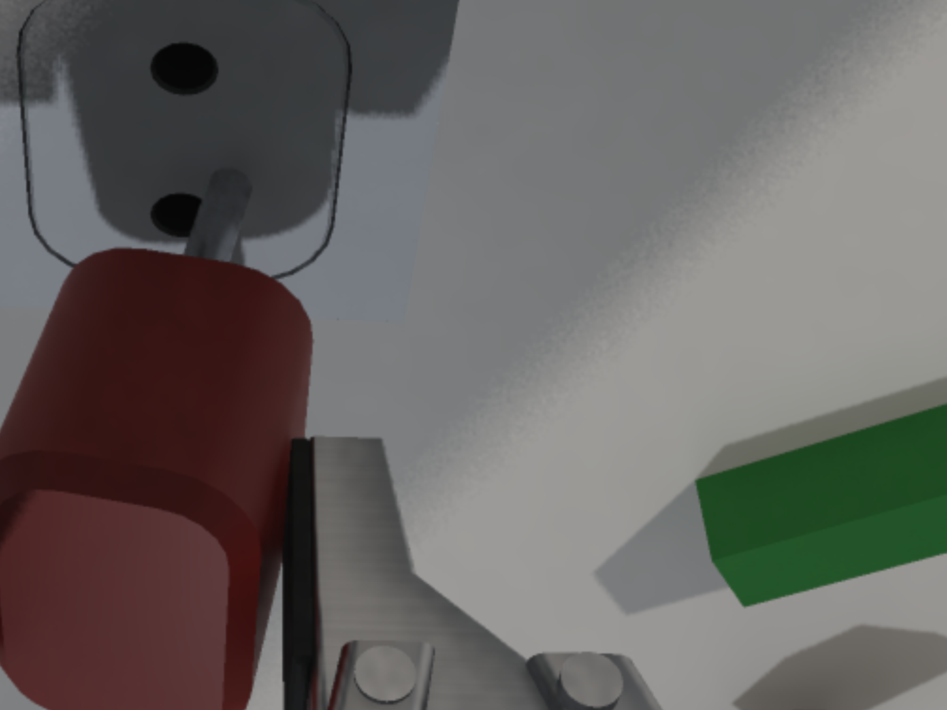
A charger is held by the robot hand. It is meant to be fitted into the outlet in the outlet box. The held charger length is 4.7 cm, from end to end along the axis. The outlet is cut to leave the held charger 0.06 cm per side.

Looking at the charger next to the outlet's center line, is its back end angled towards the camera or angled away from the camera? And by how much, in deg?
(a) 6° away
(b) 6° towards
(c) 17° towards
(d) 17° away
b
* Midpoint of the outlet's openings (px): [182, 145]
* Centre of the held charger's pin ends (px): [228, 256]
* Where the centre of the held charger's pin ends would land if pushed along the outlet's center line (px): [228, 246]
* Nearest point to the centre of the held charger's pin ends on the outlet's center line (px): [182, 156]
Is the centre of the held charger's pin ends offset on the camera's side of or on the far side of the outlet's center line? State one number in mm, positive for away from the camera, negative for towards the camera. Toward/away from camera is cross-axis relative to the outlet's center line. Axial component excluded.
14
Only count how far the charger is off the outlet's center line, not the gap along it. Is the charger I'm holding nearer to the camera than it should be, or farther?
It's farther than it should be.
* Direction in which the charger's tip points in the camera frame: [0.20, -0.65, 0.73]
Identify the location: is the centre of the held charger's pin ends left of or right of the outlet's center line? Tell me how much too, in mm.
Right, 5 mm
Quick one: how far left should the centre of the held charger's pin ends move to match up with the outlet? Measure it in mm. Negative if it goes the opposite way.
5
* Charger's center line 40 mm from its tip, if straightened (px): [218, 592]
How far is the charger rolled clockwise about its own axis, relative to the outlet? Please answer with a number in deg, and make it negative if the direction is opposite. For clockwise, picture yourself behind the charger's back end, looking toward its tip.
-1
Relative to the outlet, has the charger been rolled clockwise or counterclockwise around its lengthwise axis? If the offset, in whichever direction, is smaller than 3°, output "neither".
neither
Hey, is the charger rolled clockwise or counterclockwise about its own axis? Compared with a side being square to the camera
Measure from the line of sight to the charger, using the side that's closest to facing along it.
Counterclockwise
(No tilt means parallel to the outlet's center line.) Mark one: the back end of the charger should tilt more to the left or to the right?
right
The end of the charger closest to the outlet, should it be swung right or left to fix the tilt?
It should be swung left.
